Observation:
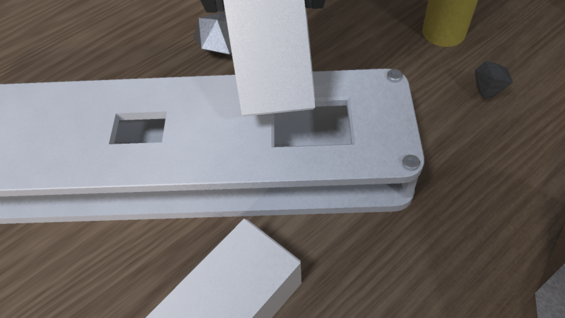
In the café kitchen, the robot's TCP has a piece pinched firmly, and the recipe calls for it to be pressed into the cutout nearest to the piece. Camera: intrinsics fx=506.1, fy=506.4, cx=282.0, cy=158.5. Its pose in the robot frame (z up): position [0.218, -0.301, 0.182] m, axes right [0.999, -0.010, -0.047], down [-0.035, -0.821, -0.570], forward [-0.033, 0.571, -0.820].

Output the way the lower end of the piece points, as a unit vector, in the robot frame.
[0.08, -0.53, -0.84]
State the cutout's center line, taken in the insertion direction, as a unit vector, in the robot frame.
[0.00, 0.00, -1.00]
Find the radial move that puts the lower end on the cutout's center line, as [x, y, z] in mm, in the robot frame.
[12.1, -0.2, 0.0]
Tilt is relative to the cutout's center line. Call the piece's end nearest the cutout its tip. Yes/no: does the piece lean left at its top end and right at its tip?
yes
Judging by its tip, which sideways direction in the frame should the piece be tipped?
Left
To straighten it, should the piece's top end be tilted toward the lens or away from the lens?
Toward the lens, 32 degrees.
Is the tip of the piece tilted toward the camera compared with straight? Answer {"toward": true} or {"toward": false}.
{"toward": true}
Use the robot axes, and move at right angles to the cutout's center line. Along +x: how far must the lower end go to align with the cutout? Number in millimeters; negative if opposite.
+12.1
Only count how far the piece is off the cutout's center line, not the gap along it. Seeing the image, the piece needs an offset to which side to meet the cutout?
The right
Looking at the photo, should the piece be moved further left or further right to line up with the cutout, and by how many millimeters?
Further right, 12.1 mm
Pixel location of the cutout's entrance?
(311,121)
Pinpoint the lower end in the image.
(279,105)
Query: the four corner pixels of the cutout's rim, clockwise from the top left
(273,101), (347,98), (352,142), (273,145)
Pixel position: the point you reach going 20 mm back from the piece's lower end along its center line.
(273,53)
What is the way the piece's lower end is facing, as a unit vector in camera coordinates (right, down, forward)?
[0.12, 0.91, 0.39]
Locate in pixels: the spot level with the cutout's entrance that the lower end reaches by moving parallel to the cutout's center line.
(281,121)
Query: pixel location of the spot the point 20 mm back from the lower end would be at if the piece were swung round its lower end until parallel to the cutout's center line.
(276,68)
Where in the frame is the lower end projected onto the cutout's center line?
(311,104)
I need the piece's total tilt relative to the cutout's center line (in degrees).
32
